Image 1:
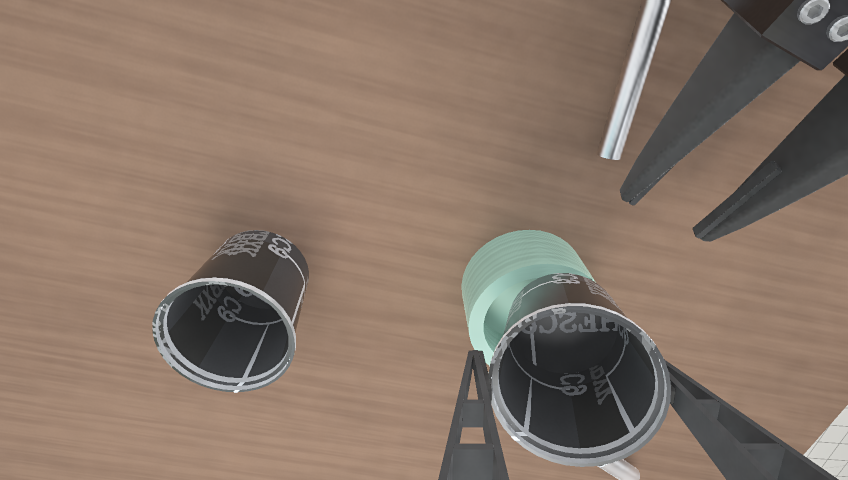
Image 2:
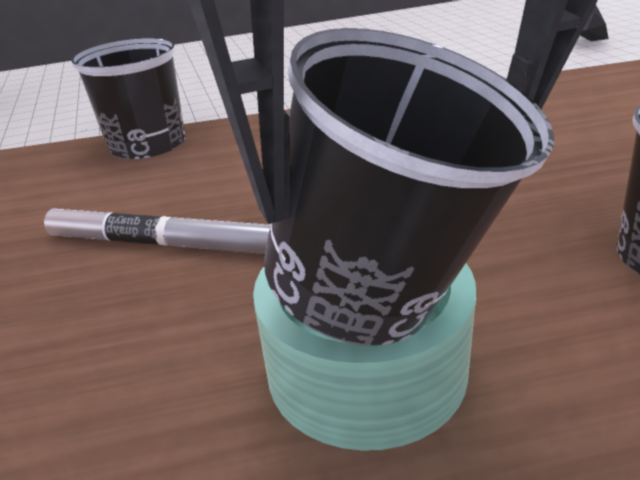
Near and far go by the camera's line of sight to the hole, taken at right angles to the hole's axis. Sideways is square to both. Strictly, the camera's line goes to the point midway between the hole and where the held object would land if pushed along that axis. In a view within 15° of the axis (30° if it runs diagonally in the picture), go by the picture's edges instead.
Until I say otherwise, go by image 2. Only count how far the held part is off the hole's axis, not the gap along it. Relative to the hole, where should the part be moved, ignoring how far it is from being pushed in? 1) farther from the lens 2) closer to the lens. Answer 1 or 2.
1
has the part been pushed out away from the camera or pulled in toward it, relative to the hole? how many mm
pulled in toward the camera, 8.2 mm
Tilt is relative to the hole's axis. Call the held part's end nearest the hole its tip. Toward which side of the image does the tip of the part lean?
Left
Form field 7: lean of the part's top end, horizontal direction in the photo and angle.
Right, 18°
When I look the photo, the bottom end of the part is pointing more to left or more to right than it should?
left
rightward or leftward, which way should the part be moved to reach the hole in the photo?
rightward
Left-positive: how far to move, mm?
-2.7 mm
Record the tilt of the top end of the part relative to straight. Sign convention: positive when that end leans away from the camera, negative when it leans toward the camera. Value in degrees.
-7°
